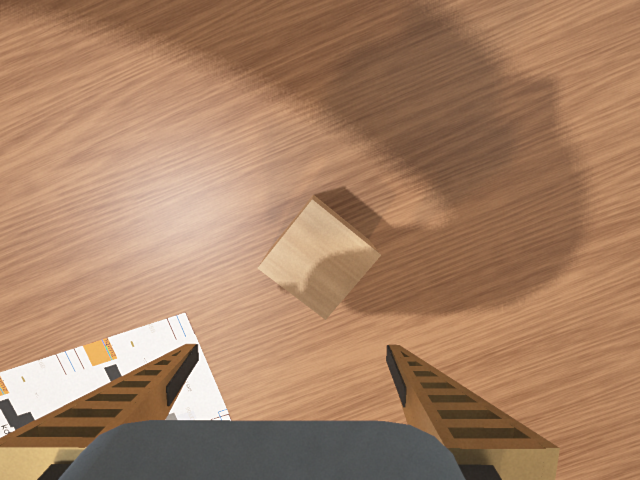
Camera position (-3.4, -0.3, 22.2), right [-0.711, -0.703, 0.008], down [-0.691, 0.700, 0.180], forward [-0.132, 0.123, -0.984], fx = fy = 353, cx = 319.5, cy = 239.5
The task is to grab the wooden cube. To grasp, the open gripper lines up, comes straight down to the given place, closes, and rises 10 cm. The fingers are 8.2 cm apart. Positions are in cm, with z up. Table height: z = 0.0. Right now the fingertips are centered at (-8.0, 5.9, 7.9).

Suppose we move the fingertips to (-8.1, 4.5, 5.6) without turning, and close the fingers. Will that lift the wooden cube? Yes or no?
No

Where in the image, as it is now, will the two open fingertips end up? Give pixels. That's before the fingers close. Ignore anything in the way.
(234, 312) and (399, 313)

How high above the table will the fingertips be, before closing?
5.6 cm

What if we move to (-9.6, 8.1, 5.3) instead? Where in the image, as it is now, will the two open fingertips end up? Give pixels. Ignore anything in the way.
(209, 374) and (366, 375)

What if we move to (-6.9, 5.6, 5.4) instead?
(202, 309) and (366, 310)

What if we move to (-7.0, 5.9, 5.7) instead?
(198, 316) and (363, 317)

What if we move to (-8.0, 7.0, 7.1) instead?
(188, 359) and (364, 360)
